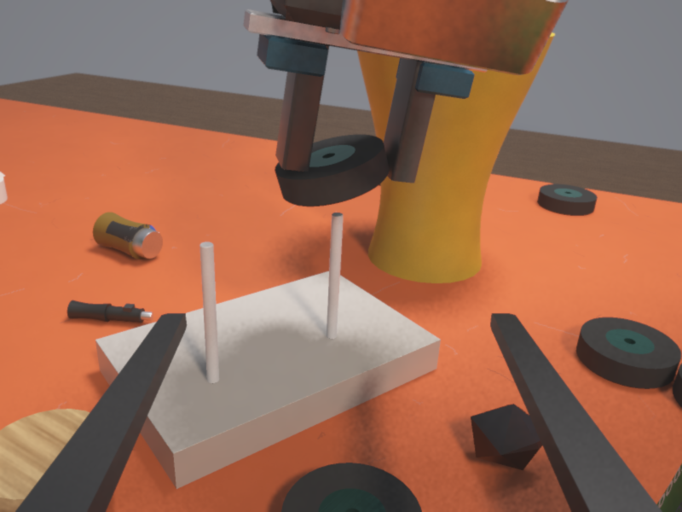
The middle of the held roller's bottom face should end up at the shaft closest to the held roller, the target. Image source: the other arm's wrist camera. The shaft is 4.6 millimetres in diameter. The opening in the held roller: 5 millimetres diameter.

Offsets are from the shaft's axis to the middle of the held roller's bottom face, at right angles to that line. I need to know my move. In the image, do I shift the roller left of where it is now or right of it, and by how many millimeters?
Right of it, 1 mm
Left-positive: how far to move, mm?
-1 mm
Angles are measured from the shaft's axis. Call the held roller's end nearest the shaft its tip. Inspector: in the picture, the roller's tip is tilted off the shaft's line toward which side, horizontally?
Right
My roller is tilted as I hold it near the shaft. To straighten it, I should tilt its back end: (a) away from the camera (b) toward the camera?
a
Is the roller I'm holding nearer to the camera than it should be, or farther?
It's farther than it should be.
